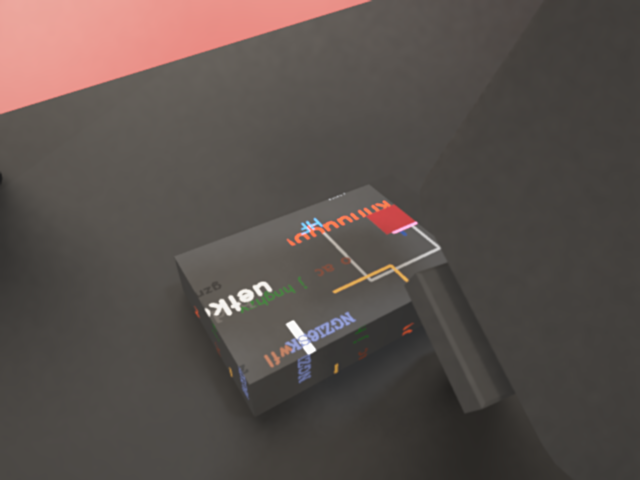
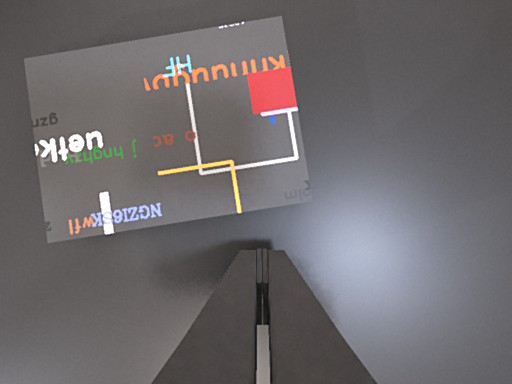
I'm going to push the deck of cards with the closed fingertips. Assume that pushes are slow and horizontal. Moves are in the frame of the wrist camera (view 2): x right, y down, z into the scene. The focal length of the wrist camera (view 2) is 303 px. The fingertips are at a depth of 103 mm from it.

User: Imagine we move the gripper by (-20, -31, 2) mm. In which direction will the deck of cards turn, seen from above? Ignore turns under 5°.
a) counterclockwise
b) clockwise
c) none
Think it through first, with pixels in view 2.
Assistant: The push goes from (262, 268) to (204, 178).
In view 2, it goes mostly up.
The center of mass is at (173, 134).
The push's line passes through the center of mass.
Pushing up, through the center of mass, slides it with almost no turn.
Answer: c
